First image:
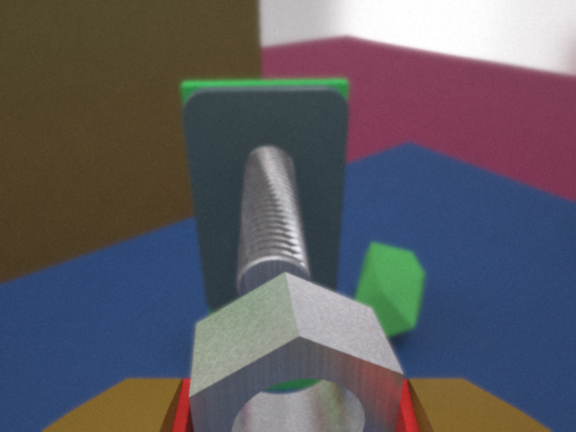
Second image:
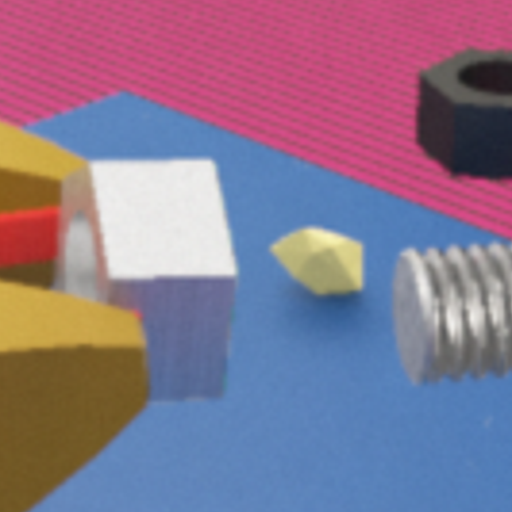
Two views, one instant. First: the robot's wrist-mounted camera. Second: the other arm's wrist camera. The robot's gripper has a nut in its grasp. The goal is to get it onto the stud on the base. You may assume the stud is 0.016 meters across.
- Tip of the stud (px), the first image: (274, 287)
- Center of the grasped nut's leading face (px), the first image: (286, 353)
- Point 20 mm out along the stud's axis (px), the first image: (277, 365)
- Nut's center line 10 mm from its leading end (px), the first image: (295, 406)
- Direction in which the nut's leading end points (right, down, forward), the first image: [-0.12, -0.42, 0.90]
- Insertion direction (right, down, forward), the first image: [-0.06, -0.51, 0.86]
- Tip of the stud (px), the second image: (408, 318)
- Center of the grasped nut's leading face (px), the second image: (201, 284)
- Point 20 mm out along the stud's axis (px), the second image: (235, 333)
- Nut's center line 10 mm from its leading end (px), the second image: (112, 286)
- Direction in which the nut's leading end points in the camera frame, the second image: [0.96, -0.01, 0.27]
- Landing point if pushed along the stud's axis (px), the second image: (413, 266)
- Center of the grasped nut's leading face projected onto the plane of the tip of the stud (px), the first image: (280, 259)

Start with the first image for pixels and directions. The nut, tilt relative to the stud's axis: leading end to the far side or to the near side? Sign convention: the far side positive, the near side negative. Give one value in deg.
+5.7

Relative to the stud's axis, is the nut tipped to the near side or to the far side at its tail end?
Near side

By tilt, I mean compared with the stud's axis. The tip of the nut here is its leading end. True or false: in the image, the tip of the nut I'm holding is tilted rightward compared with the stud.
False

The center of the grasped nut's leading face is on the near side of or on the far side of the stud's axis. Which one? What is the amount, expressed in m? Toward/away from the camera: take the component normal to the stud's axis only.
Near side, 0.0071 m

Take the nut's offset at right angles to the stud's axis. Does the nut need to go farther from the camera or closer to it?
Farther from the camera, by 7.1 mm.
